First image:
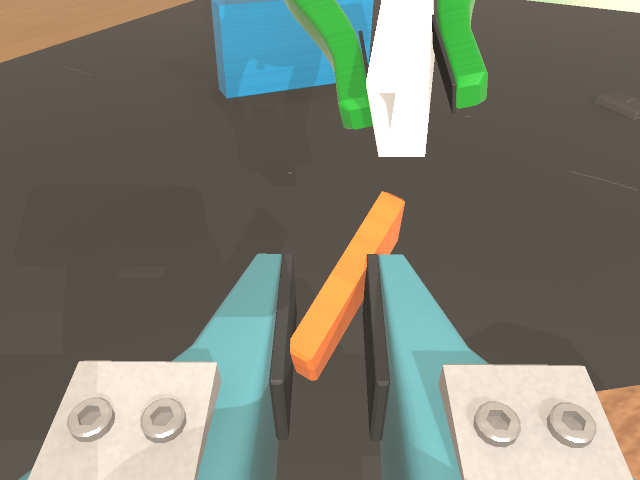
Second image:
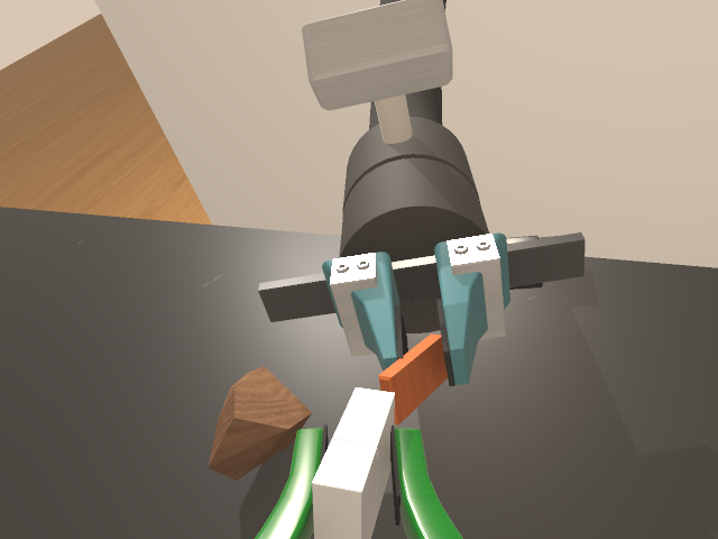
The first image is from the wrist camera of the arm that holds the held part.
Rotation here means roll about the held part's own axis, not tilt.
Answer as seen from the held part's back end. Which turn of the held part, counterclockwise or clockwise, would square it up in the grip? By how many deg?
Clockwise, 2 degrees
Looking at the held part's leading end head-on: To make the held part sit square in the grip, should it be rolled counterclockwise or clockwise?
Counterclockwise
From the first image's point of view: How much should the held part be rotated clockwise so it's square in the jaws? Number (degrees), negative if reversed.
2
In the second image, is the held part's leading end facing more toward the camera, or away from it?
Toward
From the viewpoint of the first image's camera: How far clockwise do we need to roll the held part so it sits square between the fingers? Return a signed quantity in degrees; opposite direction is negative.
2
